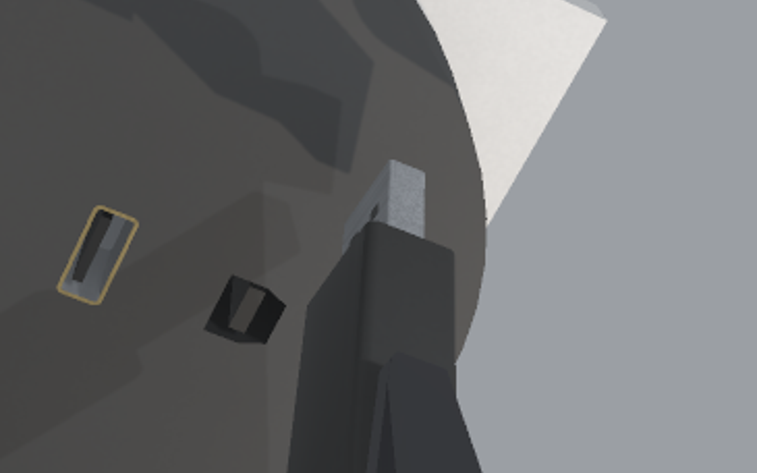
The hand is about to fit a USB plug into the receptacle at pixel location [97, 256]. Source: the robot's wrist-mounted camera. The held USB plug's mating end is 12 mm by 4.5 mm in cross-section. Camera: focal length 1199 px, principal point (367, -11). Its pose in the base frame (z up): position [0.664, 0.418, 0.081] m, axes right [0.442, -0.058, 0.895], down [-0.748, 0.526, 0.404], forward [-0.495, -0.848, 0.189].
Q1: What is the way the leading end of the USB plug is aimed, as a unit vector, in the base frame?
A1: [0.04, -1.00, -0.03]
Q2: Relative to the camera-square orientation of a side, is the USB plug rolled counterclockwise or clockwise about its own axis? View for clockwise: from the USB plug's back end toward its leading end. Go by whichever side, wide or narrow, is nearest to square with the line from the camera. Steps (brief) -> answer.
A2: Across its leading end, its midline runs from (366, 190) to (401, 204)
Square to the camera, that would run from (364, 196) to (403, 199)
So it's rolled about 24° clockwise
Answer: Clockwise
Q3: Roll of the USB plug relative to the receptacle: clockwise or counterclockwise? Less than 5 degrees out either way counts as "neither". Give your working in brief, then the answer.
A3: Across its leading end, its midline runs from (366, 190) to (401, 204)
Matched to the receptacle, that would run from (366, 190) to (401, 204)
So it's rolled about 0°
Answer: neither
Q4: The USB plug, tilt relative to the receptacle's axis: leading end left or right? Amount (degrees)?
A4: 4 degrees right
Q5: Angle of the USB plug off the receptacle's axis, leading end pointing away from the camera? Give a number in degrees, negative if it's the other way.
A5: -17
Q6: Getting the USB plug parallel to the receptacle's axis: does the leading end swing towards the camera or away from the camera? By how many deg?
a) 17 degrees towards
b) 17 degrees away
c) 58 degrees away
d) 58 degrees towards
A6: b
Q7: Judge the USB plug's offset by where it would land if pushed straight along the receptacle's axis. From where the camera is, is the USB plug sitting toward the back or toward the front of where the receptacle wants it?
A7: front
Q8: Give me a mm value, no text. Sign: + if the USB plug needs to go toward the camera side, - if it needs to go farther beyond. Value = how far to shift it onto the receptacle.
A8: -14.4
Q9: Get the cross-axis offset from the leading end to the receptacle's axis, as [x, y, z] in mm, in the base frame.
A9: [-23.8, 6.2, -26.1]
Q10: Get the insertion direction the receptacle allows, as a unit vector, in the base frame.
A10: [-0.25, -0.97, 0.00]
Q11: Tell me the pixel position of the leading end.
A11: (384, 197)
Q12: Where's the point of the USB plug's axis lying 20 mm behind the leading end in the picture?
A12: (375, 339)
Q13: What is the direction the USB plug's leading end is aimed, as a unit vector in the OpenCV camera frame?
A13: [0.05, -0.57, 0.82]
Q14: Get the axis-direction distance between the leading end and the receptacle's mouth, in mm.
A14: 6.6
